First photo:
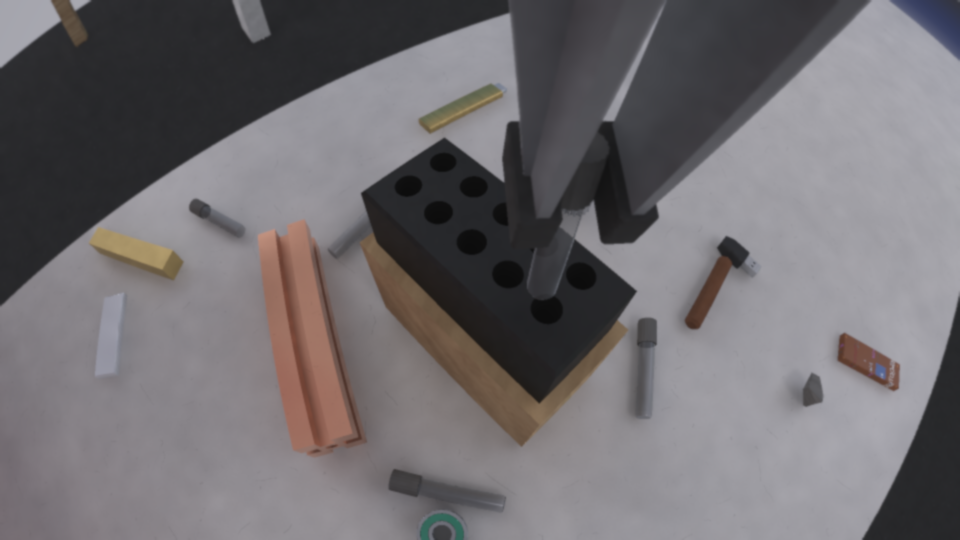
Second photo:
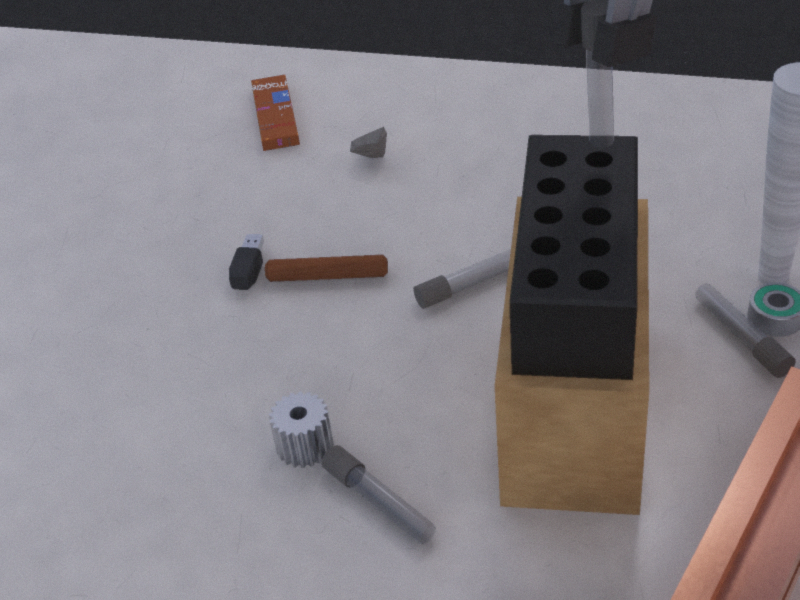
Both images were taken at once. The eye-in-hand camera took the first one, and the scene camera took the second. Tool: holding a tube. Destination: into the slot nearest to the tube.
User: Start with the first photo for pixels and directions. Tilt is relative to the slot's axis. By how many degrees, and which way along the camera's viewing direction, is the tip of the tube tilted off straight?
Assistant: 3.2° toward the camera
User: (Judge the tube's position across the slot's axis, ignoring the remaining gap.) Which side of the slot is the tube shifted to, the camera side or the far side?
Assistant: The far side, 0.8 mm.
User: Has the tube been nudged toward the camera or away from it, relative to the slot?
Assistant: Away from it
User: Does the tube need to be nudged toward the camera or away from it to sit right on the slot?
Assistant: Toward it
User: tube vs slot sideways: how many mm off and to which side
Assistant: 3.5 mm, left
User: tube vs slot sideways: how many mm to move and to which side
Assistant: 3.5 mm, right
